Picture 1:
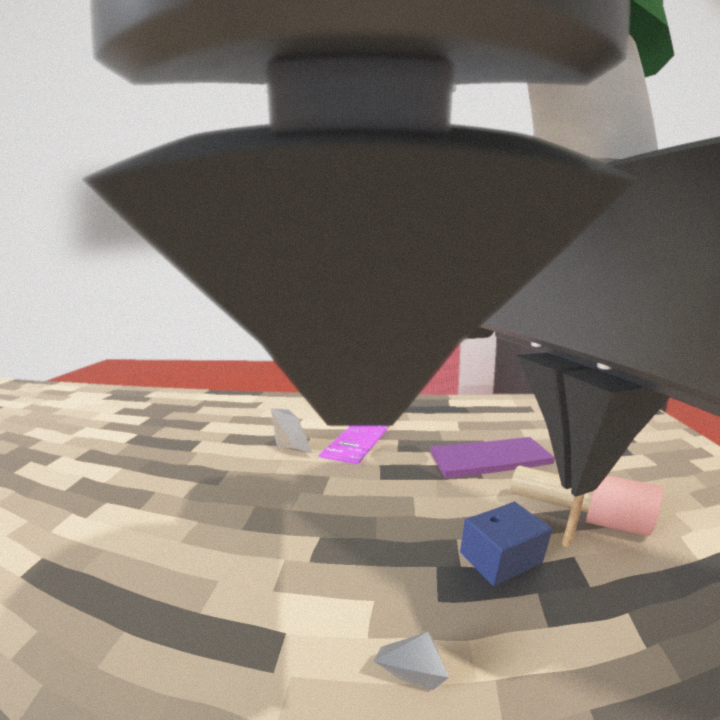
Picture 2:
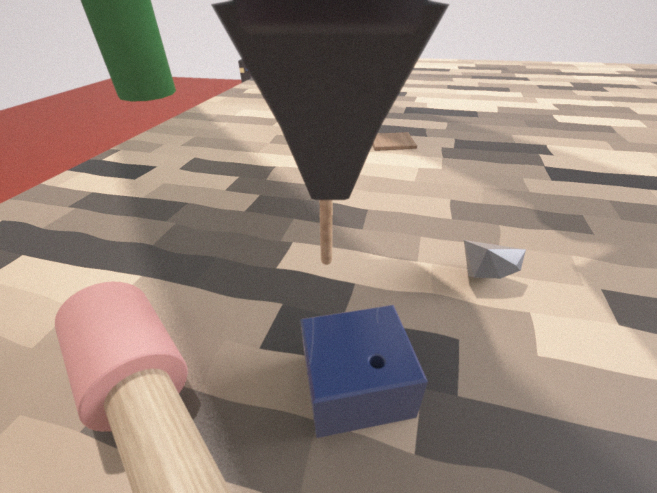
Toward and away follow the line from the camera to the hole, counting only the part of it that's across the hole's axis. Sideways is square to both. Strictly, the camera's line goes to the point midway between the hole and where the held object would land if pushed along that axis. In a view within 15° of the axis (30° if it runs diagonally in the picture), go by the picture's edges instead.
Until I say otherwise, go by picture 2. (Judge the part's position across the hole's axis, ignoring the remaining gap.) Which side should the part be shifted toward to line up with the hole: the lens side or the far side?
the lens side
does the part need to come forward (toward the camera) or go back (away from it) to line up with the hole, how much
forward, 35.4 mm
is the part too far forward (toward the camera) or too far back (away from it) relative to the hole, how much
too far back, 35.4 mm
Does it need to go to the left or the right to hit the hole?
right
